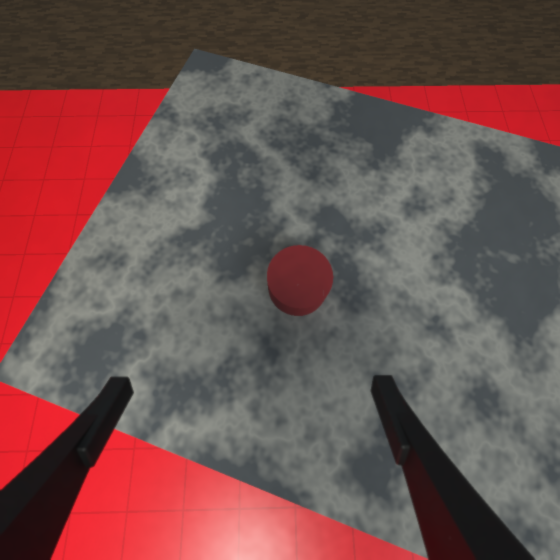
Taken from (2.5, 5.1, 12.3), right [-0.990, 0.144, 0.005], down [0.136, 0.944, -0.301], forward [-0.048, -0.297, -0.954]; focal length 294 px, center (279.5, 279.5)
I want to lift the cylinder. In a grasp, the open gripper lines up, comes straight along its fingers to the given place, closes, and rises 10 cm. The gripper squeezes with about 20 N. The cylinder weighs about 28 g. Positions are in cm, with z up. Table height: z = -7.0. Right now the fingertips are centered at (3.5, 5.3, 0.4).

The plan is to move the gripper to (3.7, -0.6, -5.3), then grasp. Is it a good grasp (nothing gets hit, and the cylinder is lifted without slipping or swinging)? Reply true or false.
false

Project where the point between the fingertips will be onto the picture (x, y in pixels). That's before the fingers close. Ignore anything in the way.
(246, 281)

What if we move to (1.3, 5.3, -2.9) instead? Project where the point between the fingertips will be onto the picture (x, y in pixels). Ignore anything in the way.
(303, 374)

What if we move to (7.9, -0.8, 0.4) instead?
(136, 252)
